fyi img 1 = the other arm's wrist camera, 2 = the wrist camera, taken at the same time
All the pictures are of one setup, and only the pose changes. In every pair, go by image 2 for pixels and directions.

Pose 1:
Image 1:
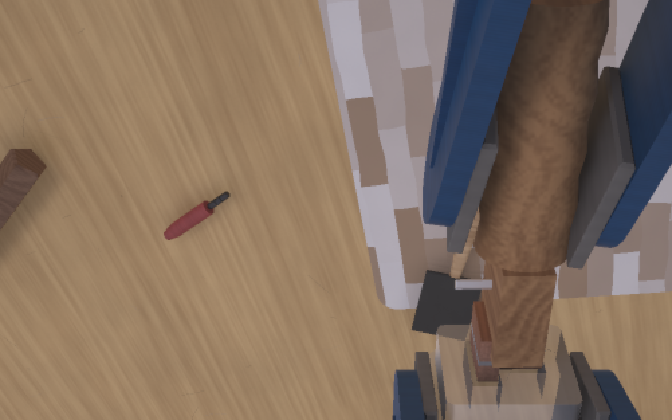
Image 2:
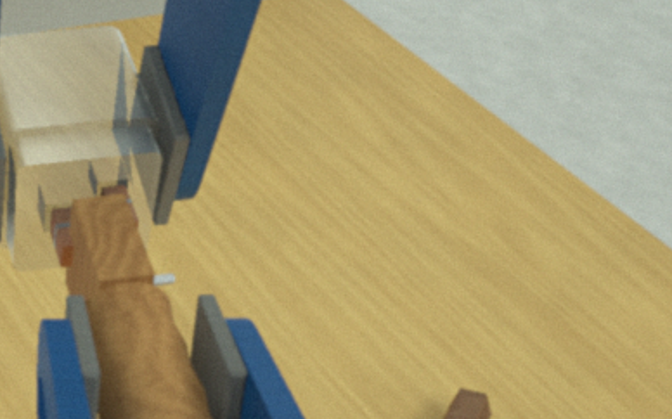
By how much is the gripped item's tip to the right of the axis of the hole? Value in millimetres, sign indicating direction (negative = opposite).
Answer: 0.0

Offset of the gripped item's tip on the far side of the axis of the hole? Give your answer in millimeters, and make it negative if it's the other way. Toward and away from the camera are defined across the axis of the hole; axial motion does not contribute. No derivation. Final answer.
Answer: -0.1

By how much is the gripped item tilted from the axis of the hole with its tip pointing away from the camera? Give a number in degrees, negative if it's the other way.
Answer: 0

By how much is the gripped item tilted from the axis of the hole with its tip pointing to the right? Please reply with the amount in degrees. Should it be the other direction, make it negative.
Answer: -1
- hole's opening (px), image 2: (84, 214)

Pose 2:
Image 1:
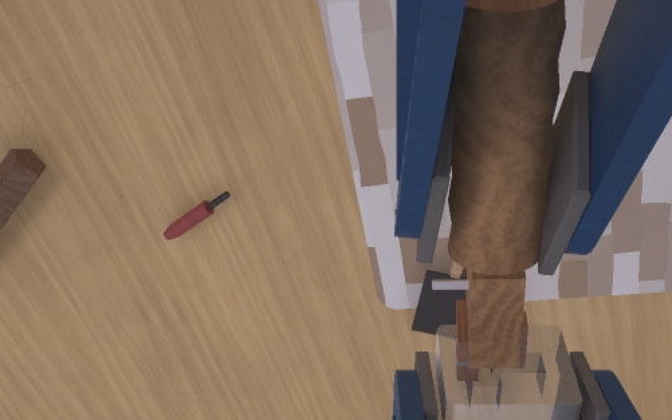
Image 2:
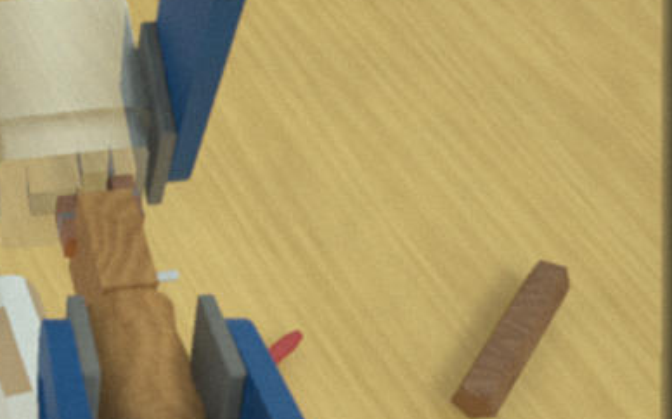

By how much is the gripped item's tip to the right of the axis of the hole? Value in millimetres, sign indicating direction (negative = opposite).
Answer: 2.9

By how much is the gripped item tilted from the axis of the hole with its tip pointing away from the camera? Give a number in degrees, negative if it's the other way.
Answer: 1

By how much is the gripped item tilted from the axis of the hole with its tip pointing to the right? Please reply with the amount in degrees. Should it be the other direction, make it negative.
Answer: -4
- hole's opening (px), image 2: (71, 201)

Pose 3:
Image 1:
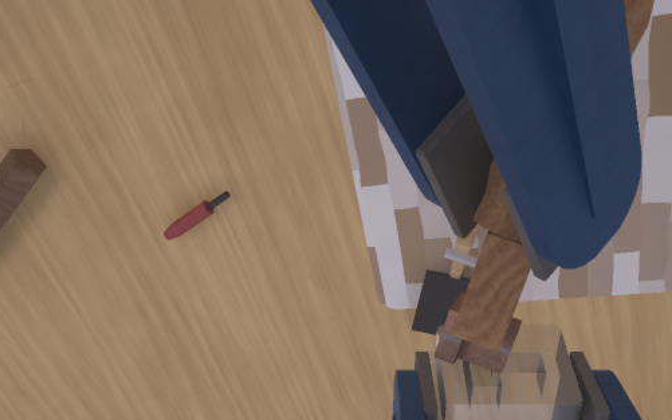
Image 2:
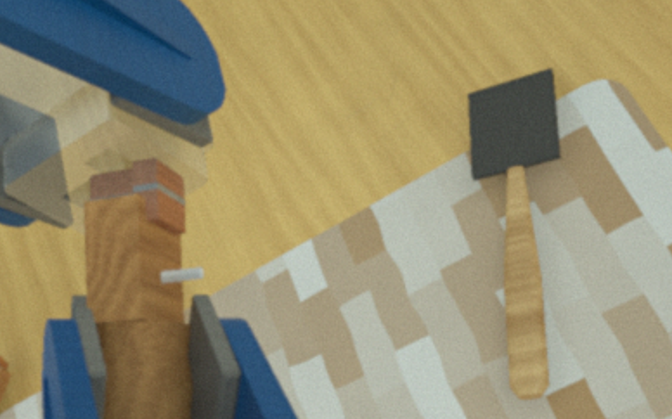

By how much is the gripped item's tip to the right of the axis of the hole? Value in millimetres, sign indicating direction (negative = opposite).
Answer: 3.9

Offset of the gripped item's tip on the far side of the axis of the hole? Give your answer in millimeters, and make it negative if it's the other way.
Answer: -5.2

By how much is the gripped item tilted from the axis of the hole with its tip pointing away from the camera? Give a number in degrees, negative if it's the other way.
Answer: -21

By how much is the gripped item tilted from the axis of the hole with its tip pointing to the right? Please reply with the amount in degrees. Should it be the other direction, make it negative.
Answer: 3
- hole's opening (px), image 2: (105, 185)

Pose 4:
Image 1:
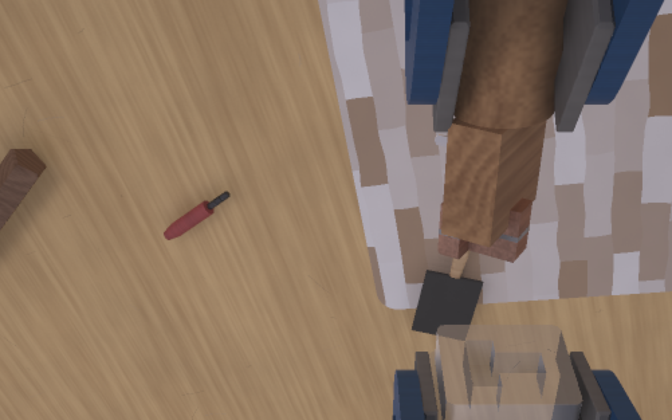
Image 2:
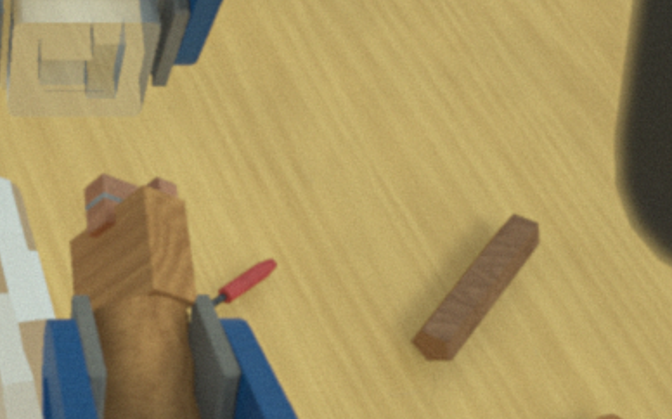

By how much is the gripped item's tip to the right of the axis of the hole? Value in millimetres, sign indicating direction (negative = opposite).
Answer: 5.0

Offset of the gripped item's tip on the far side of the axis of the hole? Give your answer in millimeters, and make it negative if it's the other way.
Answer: 2.5

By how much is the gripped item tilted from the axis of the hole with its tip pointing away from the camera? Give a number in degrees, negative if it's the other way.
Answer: 0

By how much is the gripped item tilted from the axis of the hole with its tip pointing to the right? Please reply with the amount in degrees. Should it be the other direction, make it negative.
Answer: -1
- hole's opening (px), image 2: (80, 72)
